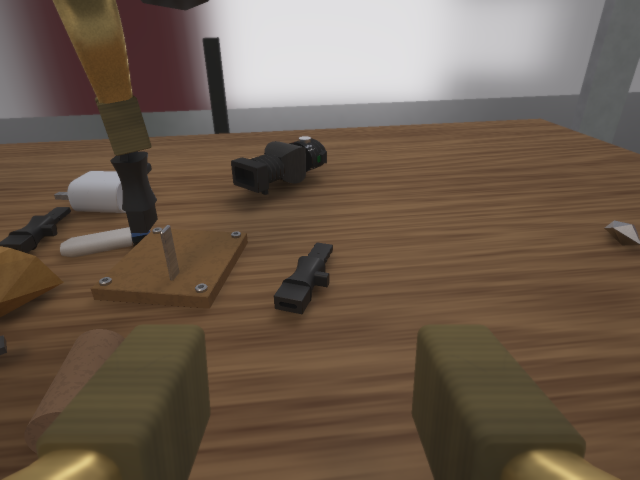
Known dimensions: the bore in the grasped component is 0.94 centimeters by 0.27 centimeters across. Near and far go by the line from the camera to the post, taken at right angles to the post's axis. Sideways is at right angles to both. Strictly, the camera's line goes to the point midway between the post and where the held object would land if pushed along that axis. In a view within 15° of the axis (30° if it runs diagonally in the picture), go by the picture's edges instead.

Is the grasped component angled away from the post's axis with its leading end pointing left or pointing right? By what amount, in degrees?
Left, 1 degree

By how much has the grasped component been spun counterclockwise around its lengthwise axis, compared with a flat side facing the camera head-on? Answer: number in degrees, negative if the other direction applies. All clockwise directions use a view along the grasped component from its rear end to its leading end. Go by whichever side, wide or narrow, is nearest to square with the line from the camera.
-26

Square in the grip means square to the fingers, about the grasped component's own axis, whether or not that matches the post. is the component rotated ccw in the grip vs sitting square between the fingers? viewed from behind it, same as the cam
no

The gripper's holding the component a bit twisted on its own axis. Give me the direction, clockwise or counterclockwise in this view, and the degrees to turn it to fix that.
Counterclockwise, 29°

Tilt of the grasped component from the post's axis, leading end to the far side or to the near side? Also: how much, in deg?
Far side, 2 degrees

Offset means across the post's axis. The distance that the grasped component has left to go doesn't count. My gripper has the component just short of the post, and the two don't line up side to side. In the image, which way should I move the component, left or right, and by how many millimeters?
Right, 9.2 mm

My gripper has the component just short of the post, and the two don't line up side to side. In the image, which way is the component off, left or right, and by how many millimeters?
Left, 9.2 mm

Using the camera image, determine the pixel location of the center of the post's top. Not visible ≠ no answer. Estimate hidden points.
(165, 228)

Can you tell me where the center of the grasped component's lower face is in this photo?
(144, 226)

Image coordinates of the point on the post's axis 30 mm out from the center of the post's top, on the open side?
(153, 172)

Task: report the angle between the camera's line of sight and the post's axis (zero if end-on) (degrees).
65 degrees

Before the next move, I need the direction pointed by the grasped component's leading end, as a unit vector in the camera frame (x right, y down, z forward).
[-0.01, 0.87, 0.50]

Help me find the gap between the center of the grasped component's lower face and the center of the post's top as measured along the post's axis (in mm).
3.0 mm

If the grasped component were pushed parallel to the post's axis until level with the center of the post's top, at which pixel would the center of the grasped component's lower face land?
(146, 231)

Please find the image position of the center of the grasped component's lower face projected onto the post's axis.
(163, 223)

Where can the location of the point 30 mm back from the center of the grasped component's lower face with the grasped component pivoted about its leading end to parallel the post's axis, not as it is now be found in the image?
(131, 168)
